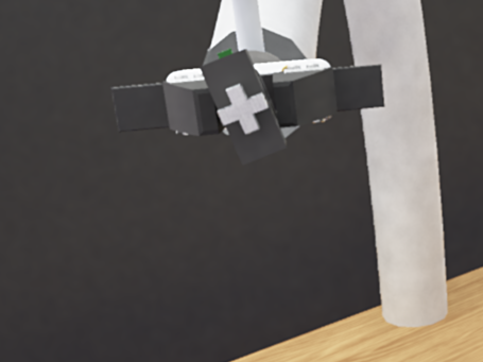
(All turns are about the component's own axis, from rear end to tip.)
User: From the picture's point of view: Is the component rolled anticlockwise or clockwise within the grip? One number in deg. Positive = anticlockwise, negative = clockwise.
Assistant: 16
